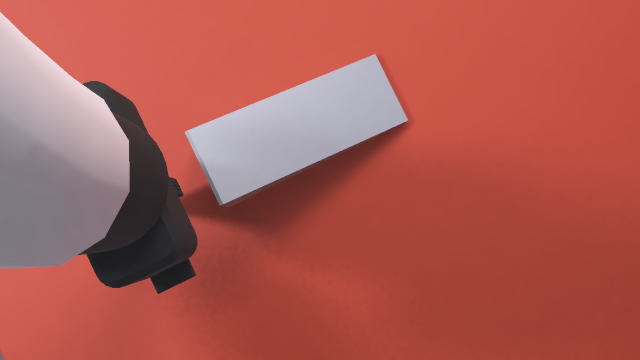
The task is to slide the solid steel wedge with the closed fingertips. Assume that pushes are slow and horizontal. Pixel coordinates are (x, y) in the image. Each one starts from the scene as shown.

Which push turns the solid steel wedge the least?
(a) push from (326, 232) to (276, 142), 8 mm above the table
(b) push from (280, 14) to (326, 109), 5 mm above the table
(a)

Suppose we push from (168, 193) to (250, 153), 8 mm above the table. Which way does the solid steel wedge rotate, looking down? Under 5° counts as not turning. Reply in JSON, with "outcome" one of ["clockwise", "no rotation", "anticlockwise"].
{"outcome": "no rotation"}

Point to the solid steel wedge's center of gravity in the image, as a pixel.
(275, 140)

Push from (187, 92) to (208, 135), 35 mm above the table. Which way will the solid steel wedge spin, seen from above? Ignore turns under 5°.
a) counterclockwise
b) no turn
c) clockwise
a
